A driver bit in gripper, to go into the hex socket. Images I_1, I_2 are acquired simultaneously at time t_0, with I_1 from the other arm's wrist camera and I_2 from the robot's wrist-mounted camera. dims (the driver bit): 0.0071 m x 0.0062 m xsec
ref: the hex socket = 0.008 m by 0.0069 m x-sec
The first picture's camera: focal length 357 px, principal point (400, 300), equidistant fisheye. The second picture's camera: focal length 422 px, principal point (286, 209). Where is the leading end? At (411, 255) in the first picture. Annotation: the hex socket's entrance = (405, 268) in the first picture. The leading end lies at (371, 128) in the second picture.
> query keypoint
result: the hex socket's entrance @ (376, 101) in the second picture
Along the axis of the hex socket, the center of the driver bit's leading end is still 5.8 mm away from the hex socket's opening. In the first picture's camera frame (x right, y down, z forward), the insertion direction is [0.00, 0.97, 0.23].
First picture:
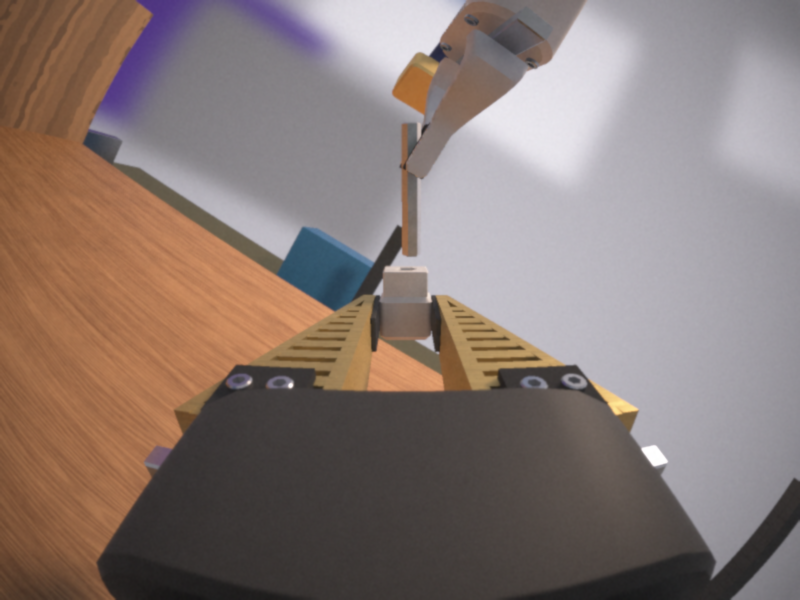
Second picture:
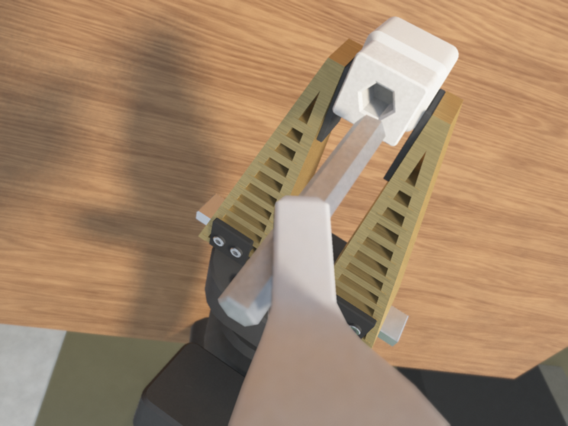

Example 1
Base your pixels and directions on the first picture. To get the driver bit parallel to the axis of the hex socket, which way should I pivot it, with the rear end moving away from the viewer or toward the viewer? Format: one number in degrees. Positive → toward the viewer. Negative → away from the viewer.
-10
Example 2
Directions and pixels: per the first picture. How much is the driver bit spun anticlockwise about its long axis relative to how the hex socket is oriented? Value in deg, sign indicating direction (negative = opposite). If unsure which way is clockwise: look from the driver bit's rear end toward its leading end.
7
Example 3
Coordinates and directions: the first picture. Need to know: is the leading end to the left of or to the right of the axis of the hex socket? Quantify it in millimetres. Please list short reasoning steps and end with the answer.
Leading end at (411, 255), hex socket at (405, 268)
Gap along the axis ≈ 5.8 mm
Pushed straight in, it lands at (411, 269)
Its miss has a component of 5.7 px to the right
Scale that way ≈ 2.57 px/mm
Offset = 5.7 / 2.57 = 2.2 mm
=> Right, 2.2 mm
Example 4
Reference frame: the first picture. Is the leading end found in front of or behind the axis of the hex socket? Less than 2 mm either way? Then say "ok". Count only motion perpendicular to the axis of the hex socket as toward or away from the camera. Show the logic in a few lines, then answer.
The first picture: leading end at (411, 255), hex socket at (405, 268)
The second picture: leading end at (371, 128), hex socket at (376, 101)
Let g be the gap along the axis, d the offset away from the first picture's camera, and s the offset to the right in the first picture
s ≈ 2.2 mm
In the first picture it looks 5.3 mm out along the axis: 0.99 g + 0.14 d = 5.3
In the second picture it looks 4.7 mm out along the axis: 0.47 g - 0.87 d - 0.17 s = 4.7
Solving: g = 5.7 mm, d = -2.7 mm
=> In front
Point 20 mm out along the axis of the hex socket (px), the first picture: (405, 217)
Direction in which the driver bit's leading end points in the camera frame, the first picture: [0.01, 0.92, 0.40]
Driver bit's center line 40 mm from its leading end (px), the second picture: (271, 265)
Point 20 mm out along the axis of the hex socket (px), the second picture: (342, 142)
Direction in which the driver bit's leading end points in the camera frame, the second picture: [0.51, -0.66, 0.56]
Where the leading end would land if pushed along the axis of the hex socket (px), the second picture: (379, 117)
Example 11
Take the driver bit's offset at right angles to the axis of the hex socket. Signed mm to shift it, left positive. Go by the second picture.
1.2 mm
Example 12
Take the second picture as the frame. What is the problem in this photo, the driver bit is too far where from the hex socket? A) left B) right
B
